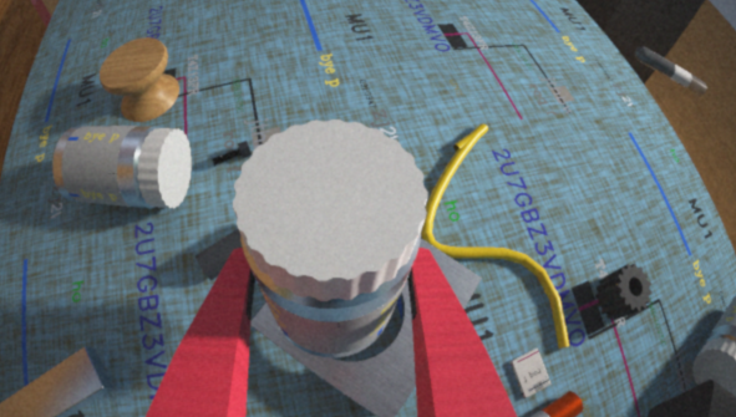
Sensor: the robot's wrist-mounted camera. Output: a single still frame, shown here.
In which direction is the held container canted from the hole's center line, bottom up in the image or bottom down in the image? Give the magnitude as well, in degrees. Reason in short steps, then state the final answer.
Bottom at [332, 300]
50 mm back along its center line: [330, 238]
If it were straight, that would be at [332, 258]
The difference has a component of 20.7 px up in the image
At about 3.54 px/mm, that's 20.7 / 3.54 = 5.8 mm
Its top leans asin(5.8 / 50) = 7° that way, so its bottom points down in the image
Answer: Down, 7°

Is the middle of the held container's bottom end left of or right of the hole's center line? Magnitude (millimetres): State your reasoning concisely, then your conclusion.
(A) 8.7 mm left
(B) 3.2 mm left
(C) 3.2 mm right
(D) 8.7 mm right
Bottom at [332, 300], hole at [351, 307]
Gap along the axis ≈ 29.0 mm
Pushed straight in, it lands at [332, 314]
Its miss has a component of 19.3 px left
Scale that way ≈ 2.21 px/mm
Offset = 19.3 / 2.21 = 8.7 mm
Answer: A

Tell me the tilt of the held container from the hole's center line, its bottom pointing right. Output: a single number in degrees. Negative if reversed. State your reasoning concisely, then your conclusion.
Bottom at [332, 300]
50 mm back along its center line: [330, 238]
If it were straight, that would be at [332, 258]
The difference has a component of 1.5 px left
At about 3.77 px/mm, that's 1.5 / 3.77 = 0.4 mm
Its top leans asin(0.4 / 50) = 0° that way
Answer: 0

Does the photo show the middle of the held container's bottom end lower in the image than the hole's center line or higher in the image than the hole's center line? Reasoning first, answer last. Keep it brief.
Bottom at [332, 300], hole at [351, 307]
Gap along the axis ≈ 29.0 mm
Pushed straight in, it lands at [332, 314]
Its miss has a component of 6.5 px down in the image
Scale that way ≈ 2.14 px/mm
Offset = 6.5 / 2.14 = 3.0 mm
Answer: Lower
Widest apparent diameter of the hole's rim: 108 px
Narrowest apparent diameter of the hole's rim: 104 px
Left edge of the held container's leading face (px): [278, 300]
